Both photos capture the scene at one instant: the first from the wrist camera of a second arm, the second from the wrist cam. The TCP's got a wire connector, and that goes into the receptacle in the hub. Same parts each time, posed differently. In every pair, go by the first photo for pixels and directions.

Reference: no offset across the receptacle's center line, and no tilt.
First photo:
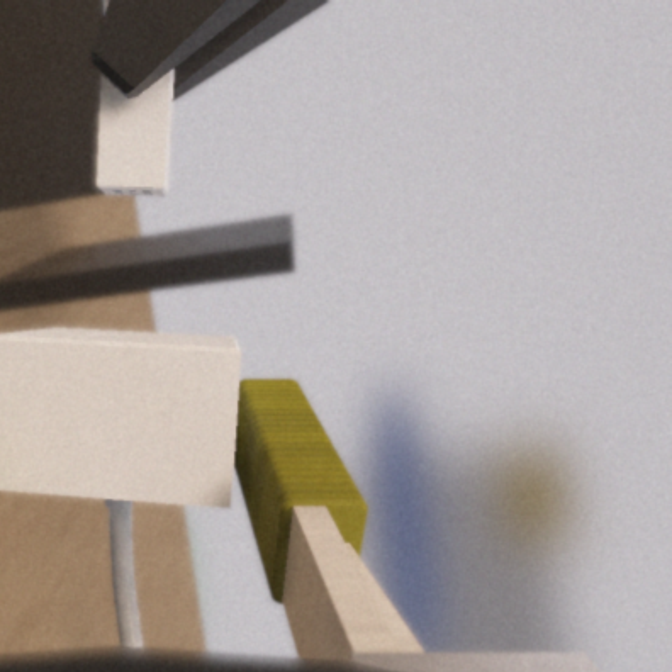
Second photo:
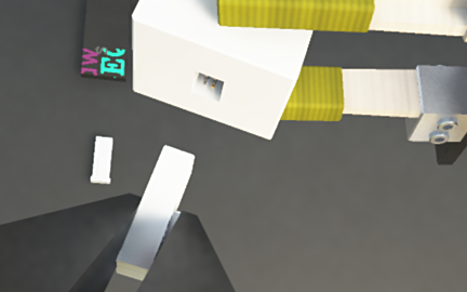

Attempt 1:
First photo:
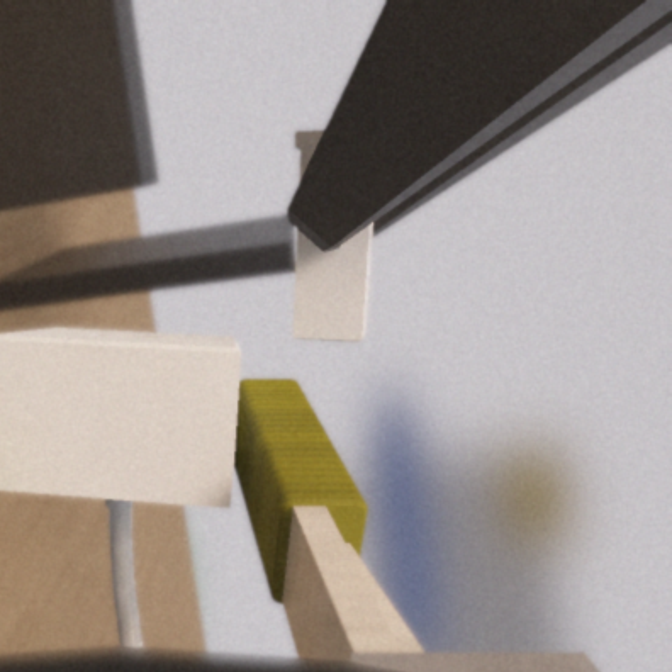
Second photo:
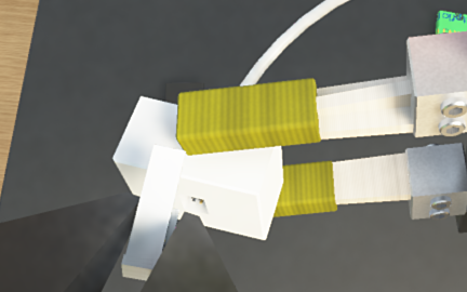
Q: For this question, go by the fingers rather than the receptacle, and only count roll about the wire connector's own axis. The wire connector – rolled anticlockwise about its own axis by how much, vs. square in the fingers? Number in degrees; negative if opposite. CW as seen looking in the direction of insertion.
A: 0
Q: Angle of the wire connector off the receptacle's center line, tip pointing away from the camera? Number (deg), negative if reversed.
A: 7

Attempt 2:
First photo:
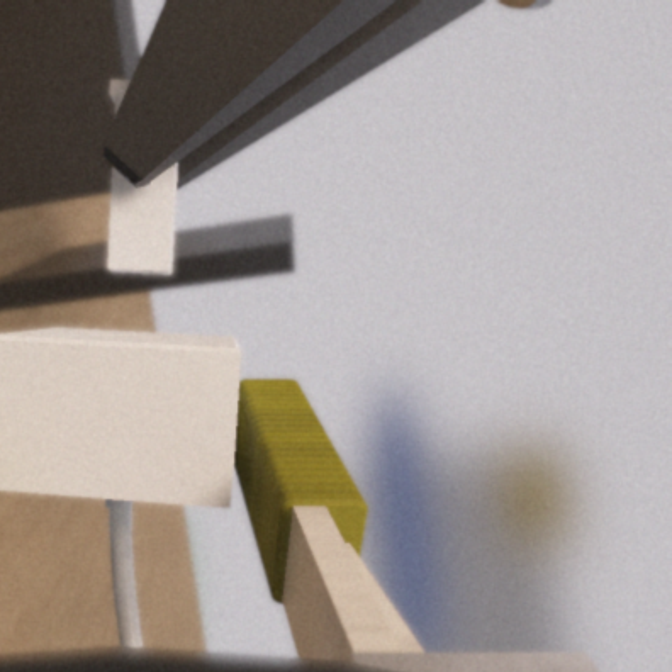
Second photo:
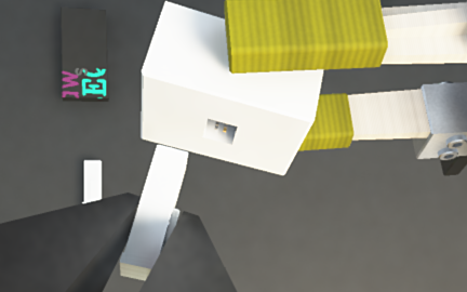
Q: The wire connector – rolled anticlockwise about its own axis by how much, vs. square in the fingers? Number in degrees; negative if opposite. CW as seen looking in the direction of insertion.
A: 0
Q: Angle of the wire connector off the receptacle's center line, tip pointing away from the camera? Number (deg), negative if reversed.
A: 0

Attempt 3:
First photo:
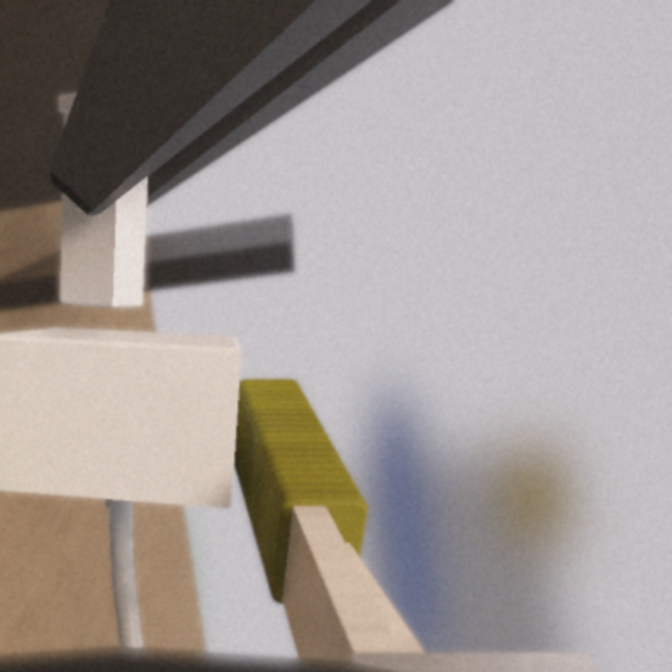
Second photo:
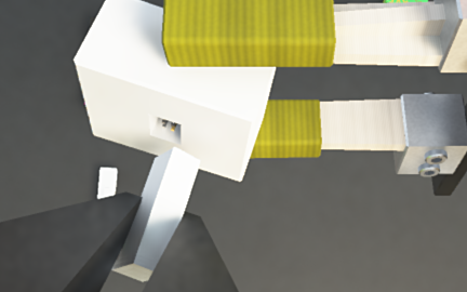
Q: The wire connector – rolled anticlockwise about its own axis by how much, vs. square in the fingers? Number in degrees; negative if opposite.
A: -25
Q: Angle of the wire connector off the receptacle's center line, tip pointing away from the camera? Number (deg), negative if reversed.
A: 3

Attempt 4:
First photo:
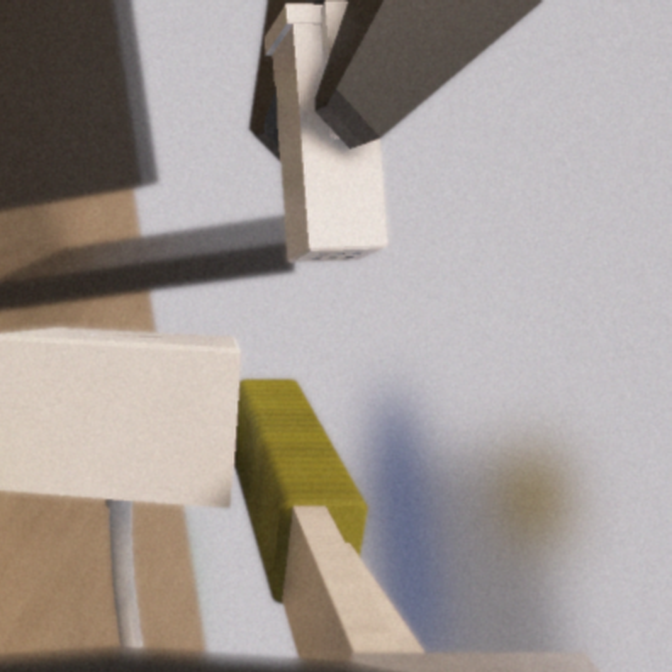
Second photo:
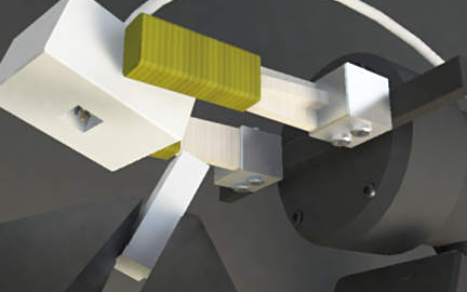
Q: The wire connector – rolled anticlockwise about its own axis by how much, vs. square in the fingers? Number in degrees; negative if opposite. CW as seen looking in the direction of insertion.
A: -16
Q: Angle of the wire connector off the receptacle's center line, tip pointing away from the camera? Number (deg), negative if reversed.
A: -8
